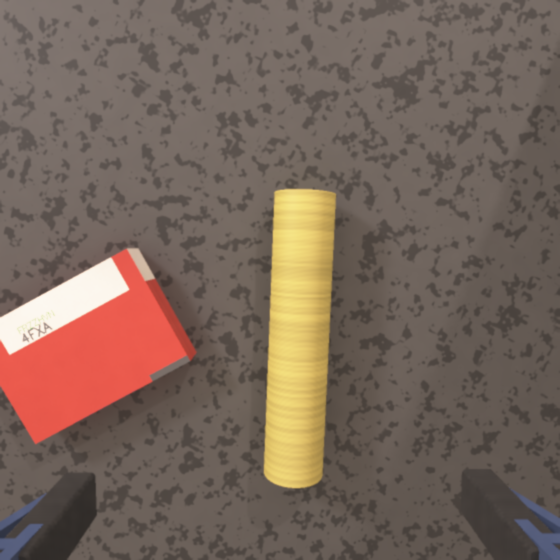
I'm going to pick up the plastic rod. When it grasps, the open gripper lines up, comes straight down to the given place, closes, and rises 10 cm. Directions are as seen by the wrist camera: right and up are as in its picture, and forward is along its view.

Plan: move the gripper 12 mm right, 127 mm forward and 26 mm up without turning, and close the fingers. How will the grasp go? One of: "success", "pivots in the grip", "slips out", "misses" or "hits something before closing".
success

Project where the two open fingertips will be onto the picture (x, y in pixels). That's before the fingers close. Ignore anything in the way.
(213, 336) and (387, 335)

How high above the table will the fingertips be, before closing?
14 mm
